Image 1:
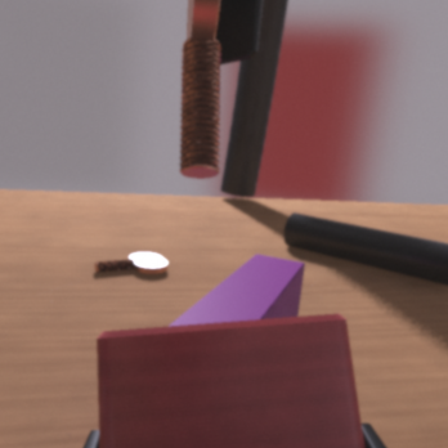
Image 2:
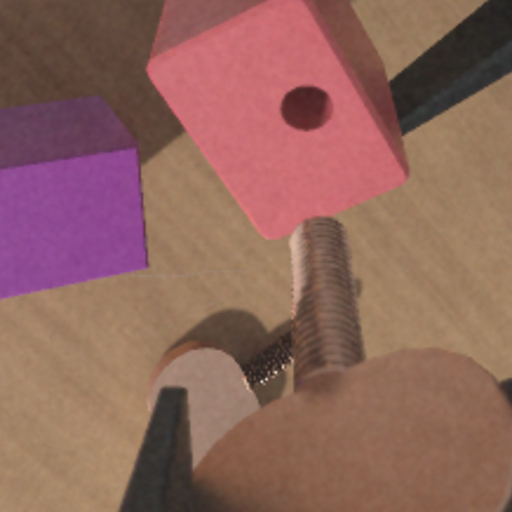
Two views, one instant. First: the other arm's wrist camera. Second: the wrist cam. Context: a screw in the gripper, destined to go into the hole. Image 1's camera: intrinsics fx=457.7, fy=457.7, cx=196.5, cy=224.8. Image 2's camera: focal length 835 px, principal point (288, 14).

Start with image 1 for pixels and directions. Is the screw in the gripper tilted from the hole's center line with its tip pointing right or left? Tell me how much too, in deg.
left, 5 degrees
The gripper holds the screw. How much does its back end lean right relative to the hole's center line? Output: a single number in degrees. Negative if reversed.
5
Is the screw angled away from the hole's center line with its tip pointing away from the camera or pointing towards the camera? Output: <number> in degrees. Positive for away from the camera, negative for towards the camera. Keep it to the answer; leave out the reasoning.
2
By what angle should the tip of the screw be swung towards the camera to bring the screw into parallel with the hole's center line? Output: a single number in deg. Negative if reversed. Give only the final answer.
2
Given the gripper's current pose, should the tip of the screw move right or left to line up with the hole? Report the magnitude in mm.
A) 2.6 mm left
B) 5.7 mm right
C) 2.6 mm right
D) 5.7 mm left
C
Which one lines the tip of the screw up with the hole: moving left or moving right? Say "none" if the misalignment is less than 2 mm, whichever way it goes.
right
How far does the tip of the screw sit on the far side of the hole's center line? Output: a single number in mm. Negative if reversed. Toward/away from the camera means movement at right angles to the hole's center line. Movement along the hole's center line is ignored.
0.3
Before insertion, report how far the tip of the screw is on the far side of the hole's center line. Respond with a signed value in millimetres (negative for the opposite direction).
0.3
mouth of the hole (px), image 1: (225, 322)
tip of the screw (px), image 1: (199, 173)
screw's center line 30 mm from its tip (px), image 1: (201, 33)
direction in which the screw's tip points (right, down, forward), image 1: [-0.02, 0.98, -0.18]
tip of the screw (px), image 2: (319, 239)
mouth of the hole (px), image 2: (306, 108)
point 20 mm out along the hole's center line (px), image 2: (311, 184)
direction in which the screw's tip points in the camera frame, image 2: [-0.01, -0.34, 0.94]
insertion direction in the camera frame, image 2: [-0.02, -0.43, 0.90]
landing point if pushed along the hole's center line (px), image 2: (310, 121)
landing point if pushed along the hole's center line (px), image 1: (211, 323)
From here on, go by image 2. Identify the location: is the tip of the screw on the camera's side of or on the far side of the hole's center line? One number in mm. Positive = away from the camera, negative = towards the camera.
2.6
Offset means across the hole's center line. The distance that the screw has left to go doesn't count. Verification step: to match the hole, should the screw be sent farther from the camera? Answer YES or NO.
NO
